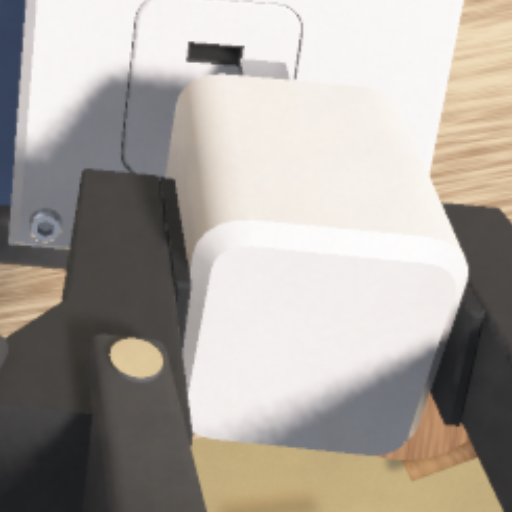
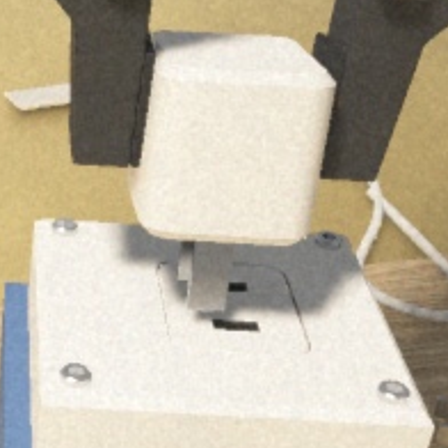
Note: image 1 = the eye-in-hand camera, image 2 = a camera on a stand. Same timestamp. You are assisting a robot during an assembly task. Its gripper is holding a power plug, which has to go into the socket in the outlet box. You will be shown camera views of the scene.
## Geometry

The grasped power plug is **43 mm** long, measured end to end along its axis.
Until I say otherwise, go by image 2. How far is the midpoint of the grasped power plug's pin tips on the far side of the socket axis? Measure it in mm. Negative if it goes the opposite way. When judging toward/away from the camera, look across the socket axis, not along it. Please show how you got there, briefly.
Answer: Image 2: tip at [199, 295], socket at [230, 305]
Image 1: tip at [254, 99], socket at [209, 93]
Let g be the gap along the axis, d the offset away from image 2's camera, and s the offset to the right in image 2
s ≈ -5.6 mm
In image 2 it looks 0.8 mm out along the axis: 0.85 g + 0.52 d + 0.01 s = 0.8
In image 1 it looks 5.9 mm across the axis (right is positive): -0.55 d - 0.83 s = 5.9
Solving: g = 2.4 mm, d = -2.3 mm
So: -2.3
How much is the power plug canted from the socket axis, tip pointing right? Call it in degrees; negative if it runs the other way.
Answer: 2
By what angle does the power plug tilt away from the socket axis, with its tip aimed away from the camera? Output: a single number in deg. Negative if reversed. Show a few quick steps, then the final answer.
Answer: Tip at [199, 295]
30 mm back along its center line: [223, 127]
If it were straight, that would be at [226, 138]
The difference has a component of 12.4 px farther from the camera
At about 2.54 px/mm, that's 12.4 / 2.54 = 4.9 mm
Its back end leans asin(4.9 / 30) = 9° that way, so its tip points closer to the camera
So: -9
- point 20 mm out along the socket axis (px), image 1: [231, 169]
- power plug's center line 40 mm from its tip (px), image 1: [308, 335]
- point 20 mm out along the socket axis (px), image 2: [249, 204]
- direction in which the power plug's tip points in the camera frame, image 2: [-0.05, 0.91, 0.41]
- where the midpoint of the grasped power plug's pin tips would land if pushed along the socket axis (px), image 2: [197, 306]
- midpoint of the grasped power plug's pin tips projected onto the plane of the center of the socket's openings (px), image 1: [251, 92]
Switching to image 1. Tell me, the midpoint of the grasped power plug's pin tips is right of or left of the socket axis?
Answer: right
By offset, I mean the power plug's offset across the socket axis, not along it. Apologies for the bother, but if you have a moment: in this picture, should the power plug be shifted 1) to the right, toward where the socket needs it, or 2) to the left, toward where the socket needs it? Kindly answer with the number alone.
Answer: 2
